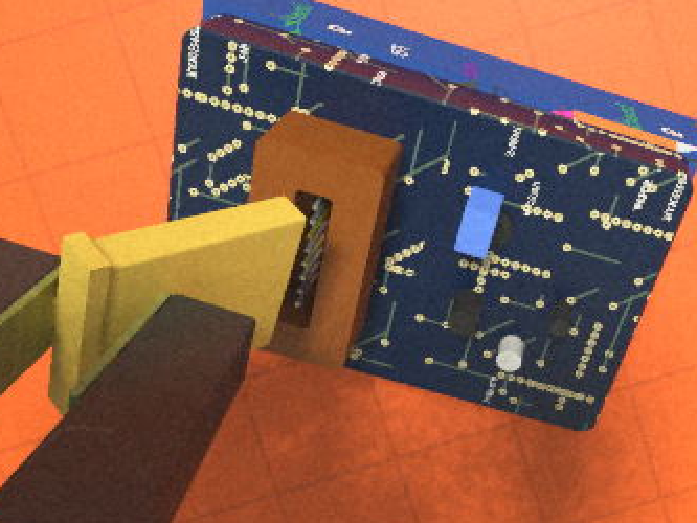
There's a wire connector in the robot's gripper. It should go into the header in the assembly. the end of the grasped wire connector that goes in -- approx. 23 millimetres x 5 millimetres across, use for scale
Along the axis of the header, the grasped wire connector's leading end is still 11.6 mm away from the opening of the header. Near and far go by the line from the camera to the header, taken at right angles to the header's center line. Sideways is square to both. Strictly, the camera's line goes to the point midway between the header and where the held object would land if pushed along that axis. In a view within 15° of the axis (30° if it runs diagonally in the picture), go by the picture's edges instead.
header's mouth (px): [302, 262]
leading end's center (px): [277, 272]
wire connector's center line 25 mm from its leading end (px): [80, 334]
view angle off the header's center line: 36°
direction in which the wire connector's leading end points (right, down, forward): [0.59, -0.23, 0.77]
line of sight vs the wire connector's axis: 58°
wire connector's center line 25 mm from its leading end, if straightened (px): [191, 392]
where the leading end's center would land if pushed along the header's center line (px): [306, 232]

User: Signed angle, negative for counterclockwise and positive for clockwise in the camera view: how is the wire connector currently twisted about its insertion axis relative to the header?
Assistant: 8°

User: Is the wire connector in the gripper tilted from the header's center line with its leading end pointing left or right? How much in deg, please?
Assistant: right, 32°

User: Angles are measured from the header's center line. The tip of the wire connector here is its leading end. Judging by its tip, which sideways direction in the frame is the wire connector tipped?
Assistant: Right

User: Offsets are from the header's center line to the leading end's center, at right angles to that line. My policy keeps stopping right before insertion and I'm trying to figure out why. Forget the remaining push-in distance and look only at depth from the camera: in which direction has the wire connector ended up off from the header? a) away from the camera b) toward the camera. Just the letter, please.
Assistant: b

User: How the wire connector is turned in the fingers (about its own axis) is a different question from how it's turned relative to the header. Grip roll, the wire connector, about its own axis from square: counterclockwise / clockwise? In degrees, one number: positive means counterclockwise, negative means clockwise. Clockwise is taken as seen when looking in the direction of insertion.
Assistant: -5
